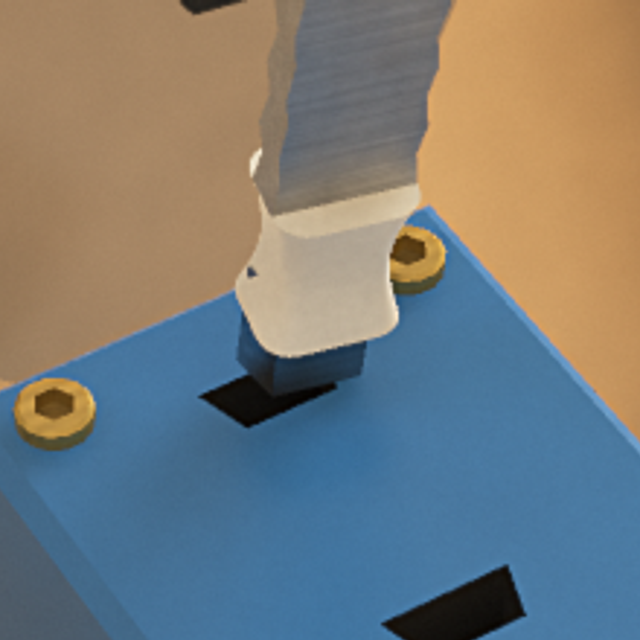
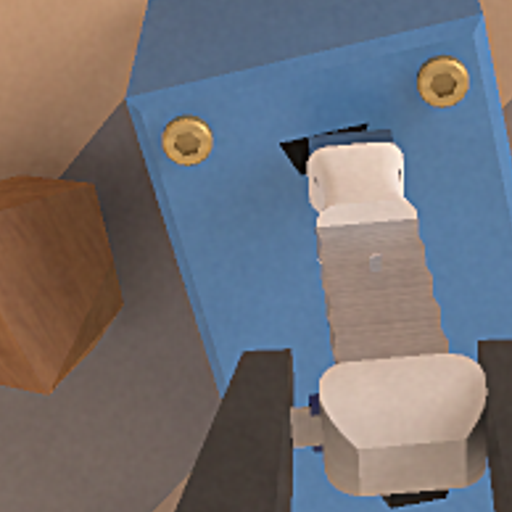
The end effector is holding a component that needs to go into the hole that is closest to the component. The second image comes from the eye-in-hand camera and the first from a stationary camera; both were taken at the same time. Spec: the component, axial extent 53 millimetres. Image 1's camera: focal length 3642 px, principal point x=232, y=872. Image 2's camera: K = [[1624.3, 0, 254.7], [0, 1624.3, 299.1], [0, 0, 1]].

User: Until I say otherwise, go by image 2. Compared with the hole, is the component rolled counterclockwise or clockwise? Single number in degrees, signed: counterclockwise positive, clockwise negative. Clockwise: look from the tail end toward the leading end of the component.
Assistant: -10.0
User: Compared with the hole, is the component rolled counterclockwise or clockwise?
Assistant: Clockwise
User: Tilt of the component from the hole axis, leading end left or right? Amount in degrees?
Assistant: Left, 3.4 degrees
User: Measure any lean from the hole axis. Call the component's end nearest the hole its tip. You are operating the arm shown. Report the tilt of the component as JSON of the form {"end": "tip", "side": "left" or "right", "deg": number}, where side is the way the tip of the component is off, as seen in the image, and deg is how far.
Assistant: {"end": "tip", "side": "left", "deg": 3.4}
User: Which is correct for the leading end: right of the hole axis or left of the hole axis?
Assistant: Right
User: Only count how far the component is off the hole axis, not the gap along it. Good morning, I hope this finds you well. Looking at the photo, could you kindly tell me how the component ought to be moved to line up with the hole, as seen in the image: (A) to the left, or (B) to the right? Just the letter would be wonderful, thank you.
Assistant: A
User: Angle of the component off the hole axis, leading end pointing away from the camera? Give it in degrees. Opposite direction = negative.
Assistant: -5.2
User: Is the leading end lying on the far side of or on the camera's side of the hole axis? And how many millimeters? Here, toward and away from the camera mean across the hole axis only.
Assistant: Camera's side, 0.6 mm
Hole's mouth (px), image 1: x=276, y=388
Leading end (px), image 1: x=306, y=367
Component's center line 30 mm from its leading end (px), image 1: x=355, y=47
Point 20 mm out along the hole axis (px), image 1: x=277, y=168
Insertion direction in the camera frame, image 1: [0.01, 0.58, 0.82]
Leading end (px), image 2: x=349, y=146
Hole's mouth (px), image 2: x=327, y=151
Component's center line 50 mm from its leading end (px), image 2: x=407, y=444
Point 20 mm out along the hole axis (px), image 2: x=331, y=236
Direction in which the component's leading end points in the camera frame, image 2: [-0.05, -0.56, 0.83]
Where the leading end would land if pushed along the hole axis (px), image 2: x=349, y=144
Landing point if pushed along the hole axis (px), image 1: x=306, y=373
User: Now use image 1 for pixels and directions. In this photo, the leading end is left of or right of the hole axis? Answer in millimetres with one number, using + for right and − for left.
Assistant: 2.0
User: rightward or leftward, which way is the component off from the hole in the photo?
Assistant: rightward
